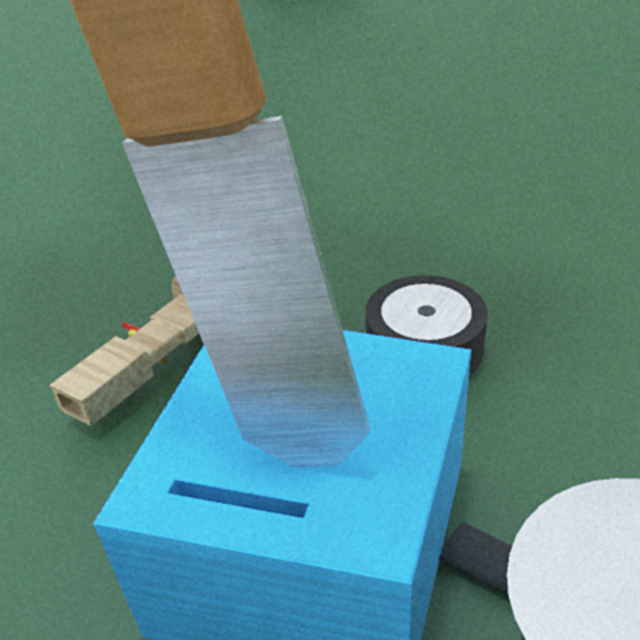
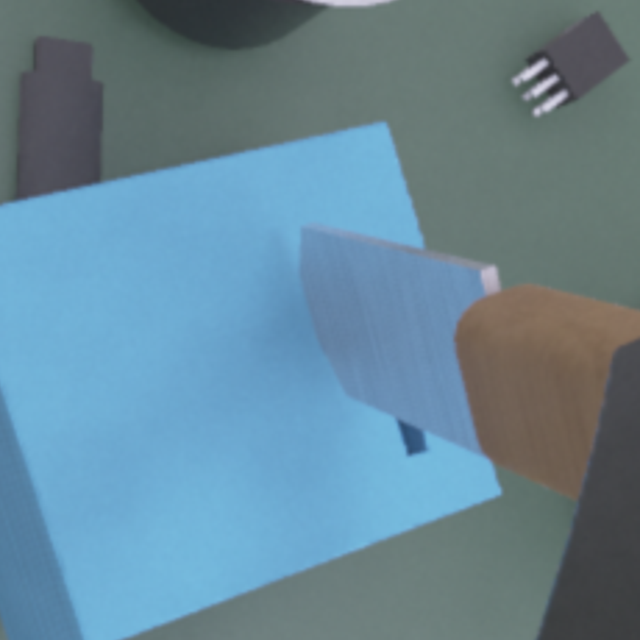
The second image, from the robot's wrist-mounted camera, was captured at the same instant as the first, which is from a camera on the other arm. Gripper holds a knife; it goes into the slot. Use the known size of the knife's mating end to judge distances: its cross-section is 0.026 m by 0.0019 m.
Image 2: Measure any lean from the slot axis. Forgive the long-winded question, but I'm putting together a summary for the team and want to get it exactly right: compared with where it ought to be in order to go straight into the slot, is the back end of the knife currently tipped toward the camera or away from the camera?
Toward

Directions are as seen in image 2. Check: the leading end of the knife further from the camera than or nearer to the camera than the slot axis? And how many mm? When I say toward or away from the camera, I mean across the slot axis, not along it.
10 mm nearer

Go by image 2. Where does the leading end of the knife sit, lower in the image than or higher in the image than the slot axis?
Higher

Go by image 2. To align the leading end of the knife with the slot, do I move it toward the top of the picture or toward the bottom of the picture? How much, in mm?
13 mm down

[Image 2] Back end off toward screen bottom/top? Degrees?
Toward screen bottom, 13.6°

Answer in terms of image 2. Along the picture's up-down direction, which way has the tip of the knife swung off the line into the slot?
Upward

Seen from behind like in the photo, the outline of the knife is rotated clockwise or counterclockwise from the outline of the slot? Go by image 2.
counterclockwise

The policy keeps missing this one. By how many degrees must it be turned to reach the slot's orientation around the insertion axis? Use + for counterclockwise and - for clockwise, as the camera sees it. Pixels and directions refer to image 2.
-2.5°
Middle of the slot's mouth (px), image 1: [237, 497]
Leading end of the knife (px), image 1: [316, 464]
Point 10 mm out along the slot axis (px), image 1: [230, 463]
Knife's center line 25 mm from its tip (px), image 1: [280, 361]
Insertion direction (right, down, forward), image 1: [-0.02, 0.70, 0.71]
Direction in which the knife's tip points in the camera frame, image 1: [0.18, 0.79, 0.59]
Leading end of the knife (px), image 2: [310, 303]
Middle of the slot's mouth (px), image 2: [392, 367]
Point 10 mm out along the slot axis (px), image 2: [420, 360]
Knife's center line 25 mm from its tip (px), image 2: [374, 325]
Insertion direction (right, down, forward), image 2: [-0.60, 0.12, 0.79]
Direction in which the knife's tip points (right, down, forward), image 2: [-0.57, -0.14, 0.81]
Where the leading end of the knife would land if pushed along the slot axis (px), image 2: [306, 304]
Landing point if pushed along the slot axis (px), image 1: [317, 470]
